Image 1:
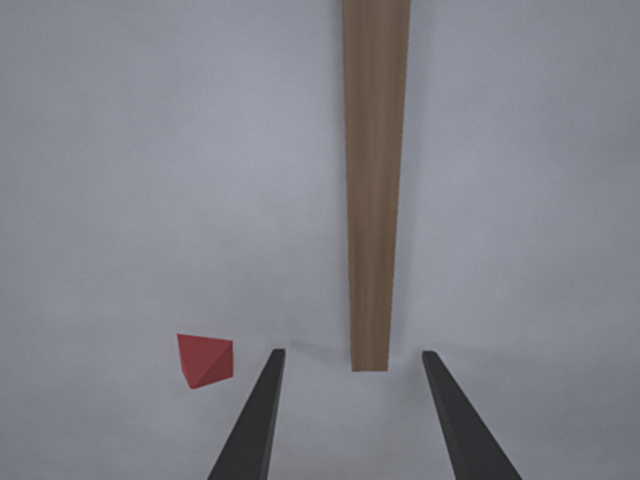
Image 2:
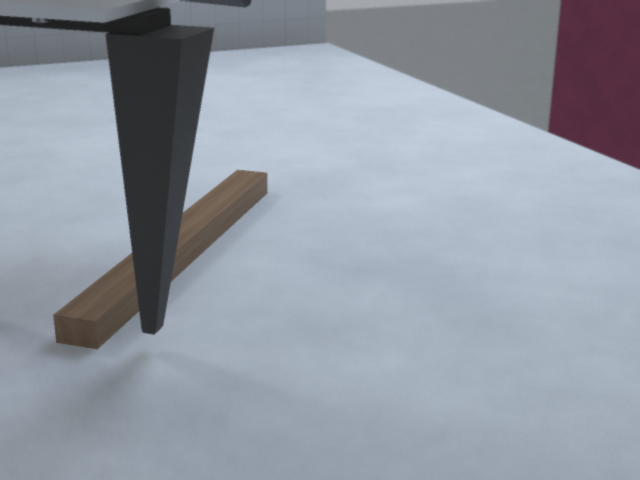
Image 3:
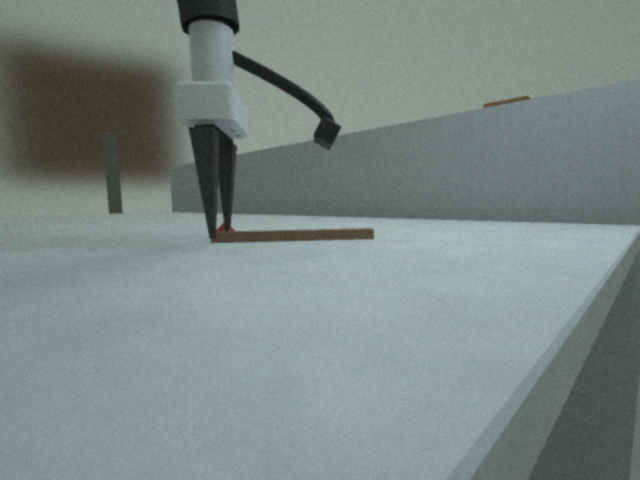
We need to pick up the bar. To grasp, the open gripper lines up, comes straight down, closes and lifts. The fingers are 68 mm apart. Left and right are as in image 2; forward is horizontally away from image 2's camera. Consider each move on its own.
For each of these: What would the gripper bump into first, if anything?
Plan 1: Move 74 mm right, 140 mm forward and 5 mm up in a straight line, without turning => Nothing
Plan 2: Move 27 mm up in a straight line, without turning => Nothing
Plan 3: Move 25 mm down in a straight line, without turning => The table
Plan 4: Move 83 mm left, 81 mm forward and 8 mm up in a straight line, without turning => The bar
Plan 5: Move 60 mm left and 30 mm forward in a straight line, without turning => The bar
